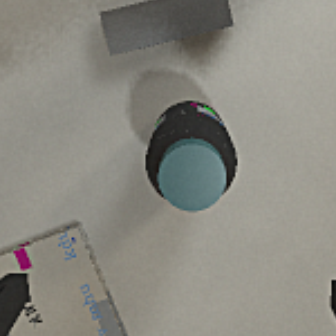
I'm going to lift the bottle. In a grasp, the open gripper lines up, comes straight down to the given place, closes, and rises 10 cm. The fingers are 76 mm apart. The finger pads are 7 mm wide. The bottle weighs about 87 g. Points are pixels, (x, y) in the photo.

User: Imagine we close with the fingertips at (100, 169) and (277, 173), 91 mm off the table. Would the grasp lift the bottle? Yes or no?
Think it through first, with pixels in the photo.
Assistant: Way in: clear.
The fingers overlap it by 10 mm from their tips.
Width at the pads: 27 mm
Once gripped, the pads press on it head-on.
Weight: about 87 g
Center of mass: (190, 151), 1 mm horizontally from the middle of where it's gripped
The pads can hold that.
Answer: Yes
